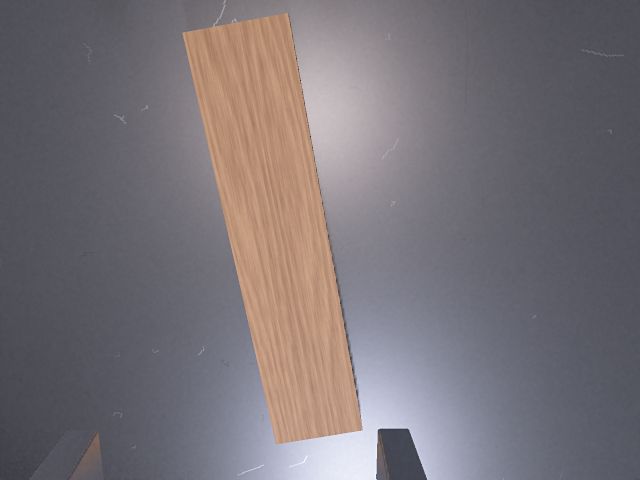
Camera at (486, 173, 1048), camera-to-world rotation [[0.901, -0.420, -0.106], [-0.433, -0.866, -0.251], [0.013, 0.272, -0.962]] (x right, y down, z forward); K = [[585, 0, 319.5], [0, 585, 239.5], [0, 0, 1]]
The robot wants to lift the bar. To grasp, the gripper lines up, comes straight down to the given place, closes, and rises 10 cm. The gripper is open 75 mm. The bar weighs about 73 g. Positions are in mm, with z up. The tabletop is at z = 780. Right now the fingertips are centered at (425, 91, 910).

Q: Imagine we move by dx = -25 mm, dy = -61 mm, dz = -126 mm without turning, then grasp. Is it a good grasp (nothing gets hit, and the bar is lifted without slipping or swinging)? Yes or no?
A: No
